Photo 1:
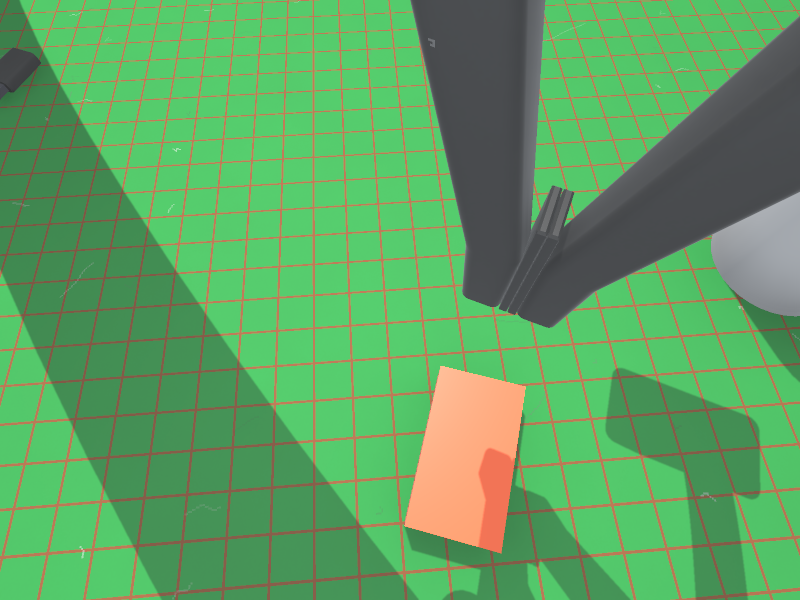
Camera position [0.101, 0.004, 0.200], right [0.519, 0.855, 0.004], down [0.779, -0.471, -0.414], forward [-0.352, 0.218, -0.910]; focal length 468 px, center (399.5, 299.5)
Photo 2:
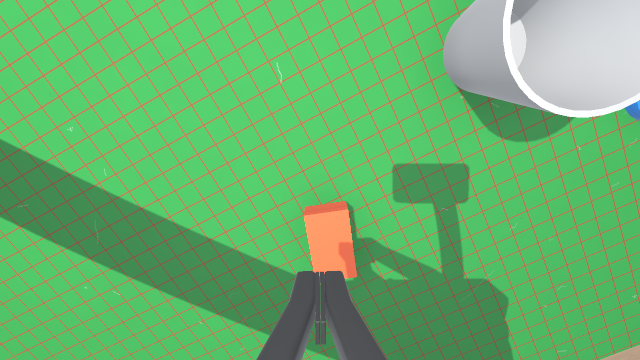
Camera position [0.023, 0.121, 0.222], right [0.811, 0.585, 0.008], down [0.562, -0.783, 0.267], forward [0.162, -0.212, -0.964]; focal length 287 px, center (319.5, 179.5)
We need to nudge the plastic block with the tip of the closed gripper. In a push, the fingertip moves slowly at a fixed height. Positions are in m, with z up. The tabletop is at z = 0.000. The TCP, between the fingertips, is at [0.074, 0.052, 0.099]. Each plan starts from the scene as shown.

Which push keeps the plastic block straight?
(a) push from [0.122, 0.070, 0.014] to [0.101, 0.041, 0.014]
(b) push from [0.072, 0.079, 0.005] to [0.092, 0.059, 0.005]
(a)

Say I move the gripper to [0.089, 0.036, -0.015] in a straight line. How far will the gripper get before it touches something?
About 0.082 m
